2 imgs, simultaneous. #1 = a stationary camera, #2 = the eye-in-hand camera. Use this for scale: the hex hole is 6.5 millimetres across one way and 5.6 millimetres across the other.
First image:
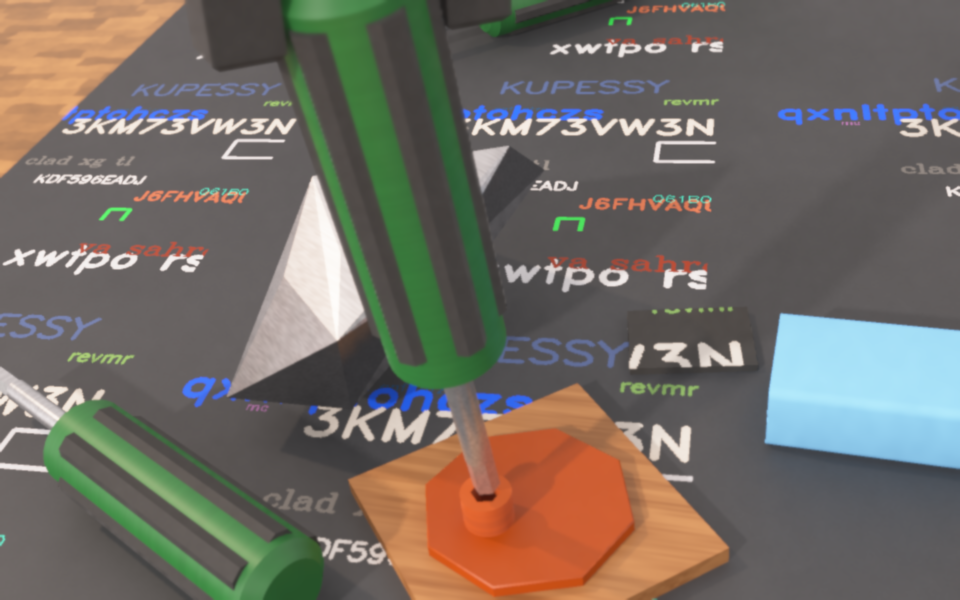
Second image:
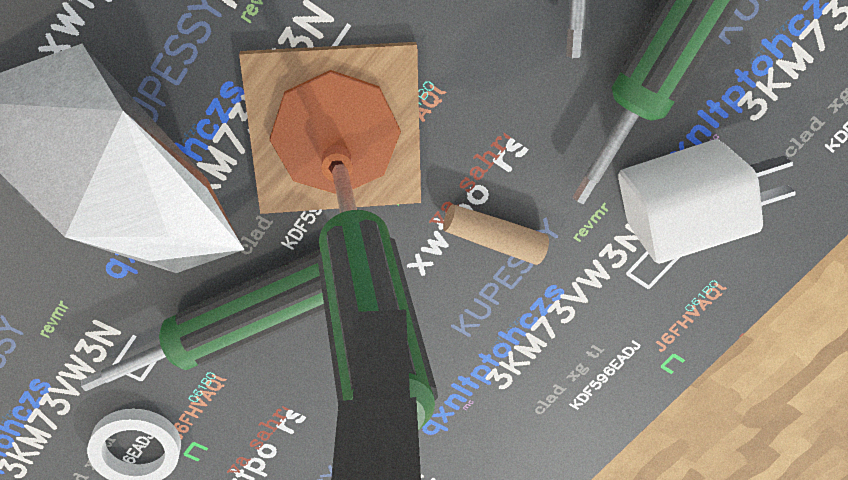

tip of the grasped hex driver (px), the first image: (487,485)
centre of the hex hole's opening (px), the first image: (485,491)
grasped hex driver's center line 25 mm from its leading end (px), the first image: (464,407)
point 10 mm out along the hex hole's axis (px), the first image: (480,457)
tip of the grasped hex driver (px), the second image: (339,170)
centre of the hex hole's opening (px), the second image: (337,167)
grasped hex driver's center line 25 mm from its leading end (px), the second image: (347,208)
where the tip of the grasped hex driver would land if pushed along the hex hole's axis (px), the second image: (339,167)
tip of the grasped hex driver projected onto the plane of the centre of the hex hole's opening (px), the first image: (488,494)
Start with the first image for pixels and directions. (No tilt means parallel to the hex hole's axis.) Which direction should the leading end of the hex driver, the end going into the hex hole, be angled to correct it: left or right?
left
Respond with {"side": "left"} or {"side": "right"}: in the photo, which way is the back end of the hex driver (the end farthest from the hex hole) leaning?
{"side": "left"}
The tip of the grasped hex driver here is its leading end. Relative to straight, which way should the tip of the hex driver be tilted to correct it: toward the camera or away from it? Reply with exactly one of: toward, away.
toward
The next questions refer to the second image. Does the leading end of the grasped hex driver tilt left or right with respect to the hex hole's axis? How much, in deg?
4 degrees left
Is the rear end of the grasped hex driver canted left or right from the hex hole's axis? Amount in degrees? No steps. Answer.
4 degrees right
